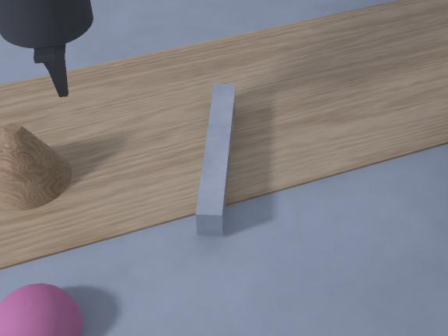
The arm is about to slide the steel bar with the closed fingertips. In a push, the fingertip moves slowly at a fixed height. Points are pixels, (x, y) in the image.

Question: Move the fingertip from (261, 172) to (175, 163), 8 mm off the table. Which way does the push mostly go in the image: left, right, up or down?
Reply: left

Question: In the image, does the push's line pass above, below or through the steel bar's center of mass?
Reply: Below it

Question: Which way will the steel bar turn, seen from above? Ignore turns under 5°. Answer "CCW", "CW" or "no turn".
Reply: CW
